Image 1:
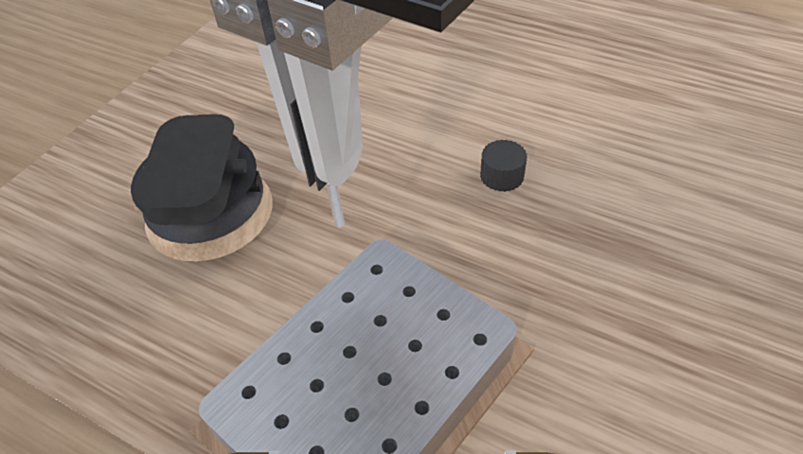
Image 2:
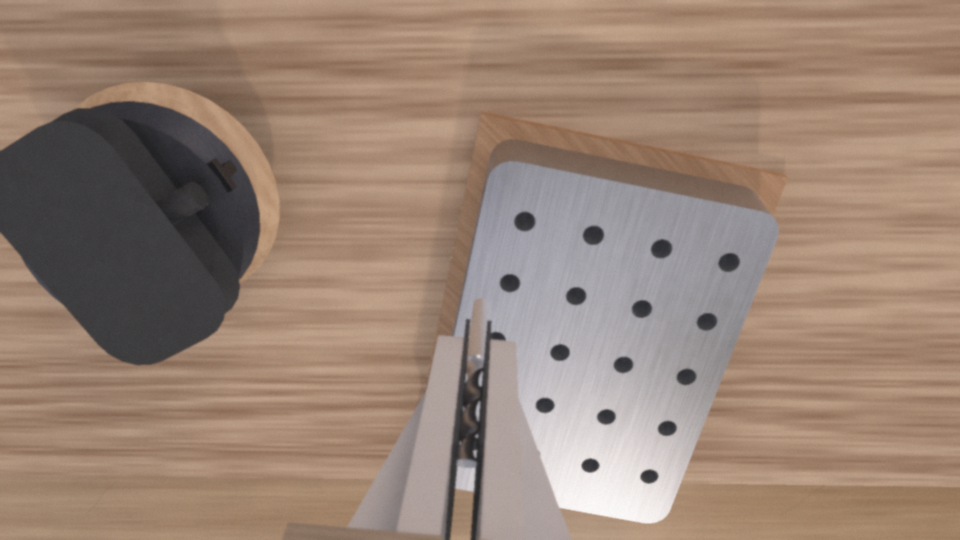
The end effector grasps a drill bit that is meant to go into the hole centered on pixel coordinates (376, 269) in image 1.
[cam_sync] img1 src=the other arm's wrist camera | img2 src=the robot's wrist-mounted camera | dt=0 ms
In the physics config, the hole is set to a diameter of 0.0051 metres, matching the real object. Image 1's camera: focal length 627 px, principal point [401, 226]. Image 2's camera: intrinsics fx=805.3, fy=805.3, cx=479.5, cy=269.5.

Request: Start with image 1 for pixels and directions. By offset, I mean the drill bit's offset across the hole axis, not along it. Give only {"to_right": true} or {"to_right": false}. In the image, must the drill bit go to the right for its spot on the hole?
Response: {"to_right": true}
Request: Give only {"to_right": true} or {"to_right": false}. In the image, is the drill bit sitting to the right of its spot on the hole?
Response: {"to_right": false}
